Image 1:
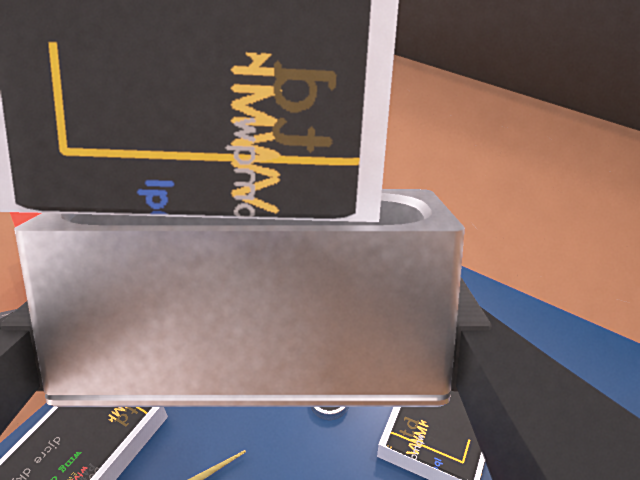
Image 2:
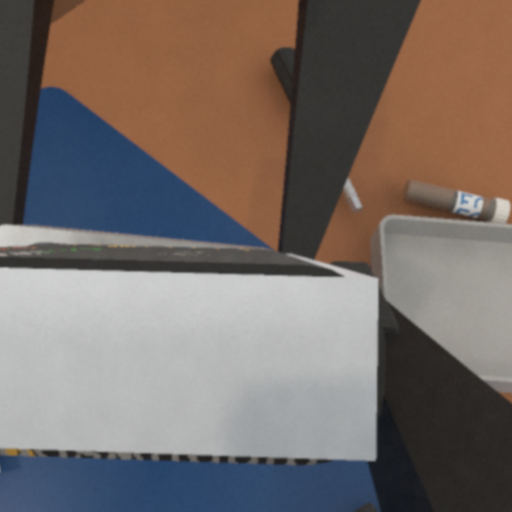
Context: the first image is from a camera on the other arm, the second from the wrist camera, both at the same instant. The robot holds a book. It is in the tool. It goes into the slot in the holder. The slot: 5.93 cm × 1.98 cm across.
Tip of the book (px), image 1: [197, 203]
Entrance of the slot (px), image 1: [250, 207]
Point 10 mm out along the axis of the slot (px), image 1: [247, 148]
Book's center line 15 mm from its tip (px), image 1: [195, 109]
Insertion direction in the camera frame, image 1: [0.00, 0.95, 0.31]
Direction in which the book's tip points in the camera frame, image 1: [-0.05, 0.95, 0.32]
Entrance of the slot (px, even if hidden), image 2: [135, 298]
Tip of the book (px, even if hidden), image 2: [171, 285]
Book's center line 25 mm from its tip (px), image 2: [159, 293]
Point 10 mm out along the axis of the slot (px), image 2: [131, 303]
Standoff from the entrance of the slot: 1.7 mm
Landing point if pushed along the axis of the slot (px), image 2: [171, 284]
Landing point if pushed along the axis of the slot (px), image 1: [198, 213]
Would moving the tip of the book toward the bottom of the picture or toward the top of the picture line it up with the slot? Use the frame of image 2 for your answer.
Down
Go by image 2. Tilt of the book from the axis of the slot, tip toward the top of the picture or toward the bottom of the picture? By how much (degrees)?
1° down
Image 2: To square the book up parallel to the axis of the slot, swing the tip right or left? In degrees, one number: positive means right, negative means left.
-3
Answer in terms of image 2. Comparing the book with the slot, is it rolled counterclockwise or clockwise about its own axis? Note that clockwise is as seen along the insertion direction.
Counterclockwise
